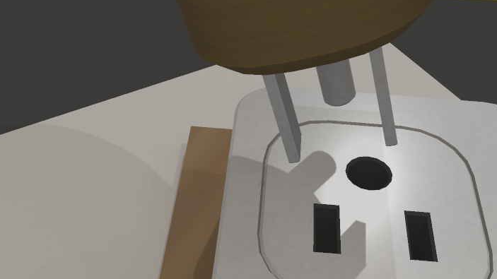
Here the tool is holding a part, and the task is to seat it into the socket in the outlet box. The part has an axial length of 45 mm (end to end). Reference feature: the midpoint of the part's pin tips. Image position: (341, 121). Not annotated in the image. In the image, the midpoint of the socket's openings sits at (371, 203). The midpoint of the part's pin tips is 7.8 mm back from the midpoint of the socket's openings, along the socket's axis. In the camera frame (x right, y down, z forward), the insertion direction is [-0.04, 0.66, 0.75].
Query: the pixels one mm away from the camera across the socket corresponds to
5.2
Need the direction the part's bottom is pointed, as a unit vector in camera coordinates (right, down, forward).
[0.28, 0.75, 0.60]
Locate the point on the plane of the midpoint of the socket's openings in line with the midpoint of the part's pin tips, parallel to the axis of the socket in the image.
(333, 160)
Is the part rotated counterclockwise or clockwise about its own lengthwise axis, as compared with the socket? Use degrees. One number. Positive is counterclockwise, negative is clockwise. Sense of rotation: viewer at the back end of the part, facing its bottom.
0
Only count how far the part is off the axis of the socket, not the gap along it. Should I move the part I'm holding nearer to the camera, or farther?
I should move it nearer.
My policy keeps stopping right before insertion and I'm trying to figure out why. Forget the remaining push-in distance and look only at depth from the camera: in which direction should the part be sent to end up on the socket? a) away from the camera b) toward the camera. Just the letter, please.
b
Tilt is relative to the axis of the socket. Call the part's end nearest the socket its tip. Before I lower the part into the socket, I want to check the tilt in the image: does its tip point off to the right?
Yes
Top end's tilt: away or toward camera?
away
